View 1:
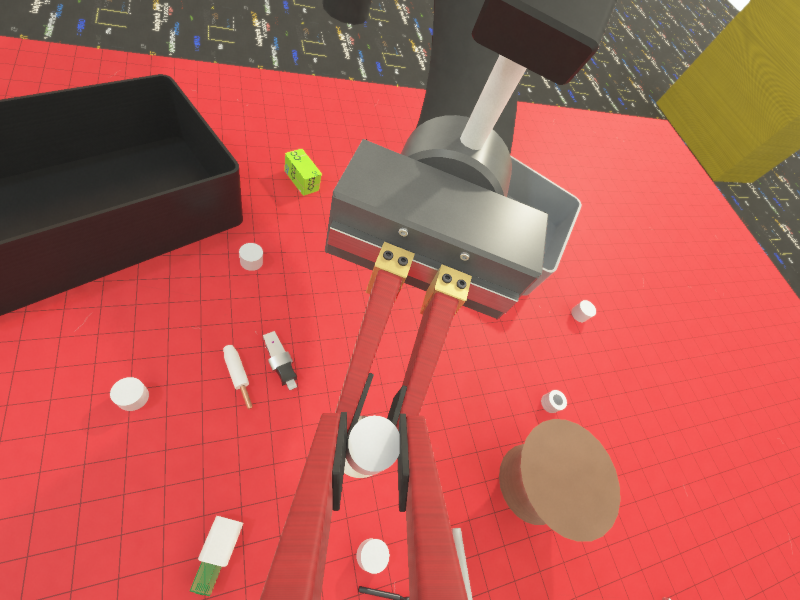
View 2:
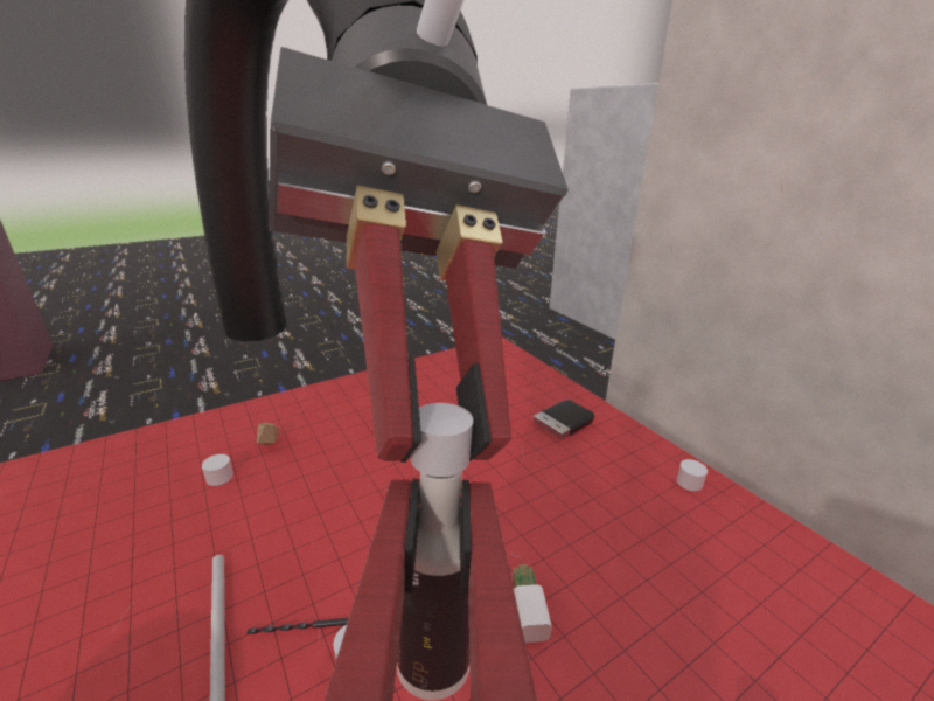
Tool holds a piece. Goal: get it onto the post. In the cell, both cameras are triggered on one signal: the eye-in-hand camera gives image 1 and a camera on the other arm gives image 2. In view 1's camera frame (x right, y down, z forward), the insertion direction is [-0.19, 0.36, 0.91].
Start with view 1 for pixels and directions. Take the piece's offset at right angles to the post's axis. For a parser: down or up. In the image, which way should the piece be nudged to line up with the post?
up
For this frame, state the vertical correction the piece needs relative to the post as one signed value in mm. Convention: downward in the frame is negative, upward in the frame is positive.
+1.7 mm
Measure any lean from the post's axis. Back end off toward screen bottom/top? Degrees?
Toward screen top, 7°
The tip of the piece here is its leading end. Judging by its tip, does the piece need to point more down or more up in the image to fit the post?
up
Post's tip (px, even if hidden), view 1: (368, 444)
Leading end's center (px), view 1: (369, 448)
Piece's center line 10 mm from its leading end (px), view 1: (373, 444)
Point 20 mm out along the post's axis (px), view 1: (375, 442)
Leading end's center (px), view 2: (440, 458)
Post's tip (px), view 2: (441, 468)
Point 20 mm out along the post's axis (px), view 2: (443, 410)
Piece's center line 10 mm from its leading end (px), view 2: (441, 431)
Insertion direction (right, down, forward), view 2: [-0.05, 0.96, 0.29]
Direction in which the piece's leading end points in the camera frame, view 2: [-0.07, 0.92, 0.40]
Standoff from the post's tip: 2.6 mm
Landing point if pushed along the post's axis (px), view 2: (439, 465)
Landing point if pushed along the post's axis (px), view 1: (368, 448)
